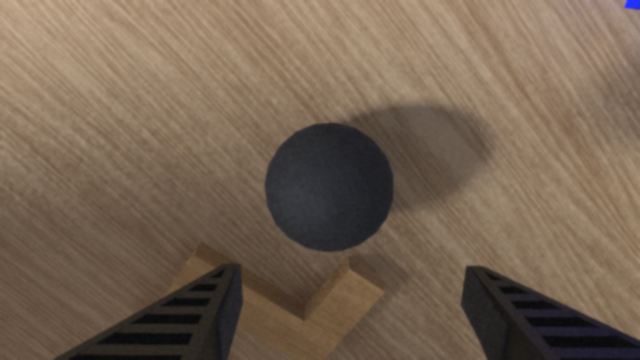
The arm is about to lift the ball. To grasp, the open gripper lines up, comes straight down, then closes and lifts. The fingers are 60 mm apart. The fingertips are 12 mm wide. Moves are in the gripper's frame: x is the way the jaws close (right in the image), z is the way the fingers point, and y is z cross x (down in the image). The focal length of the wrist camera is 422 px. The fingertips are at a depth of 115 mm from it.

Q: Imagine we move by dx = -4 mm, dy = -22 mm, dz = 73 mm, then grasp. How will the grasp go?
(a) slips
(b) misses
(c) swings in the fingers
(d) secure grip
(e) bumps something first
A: a

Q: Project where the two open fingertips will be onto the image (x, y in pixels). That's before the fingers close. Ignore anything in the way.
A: [259, 139] and [403, 141]

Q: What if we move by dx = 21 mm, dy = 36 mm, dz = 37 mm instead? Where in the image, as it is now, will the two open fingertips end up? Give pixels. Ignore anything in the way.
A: [317, 310] and [473, 311]

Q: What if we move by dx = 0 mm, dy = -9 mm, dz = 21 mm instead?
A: [252, 220] and [444, 222]
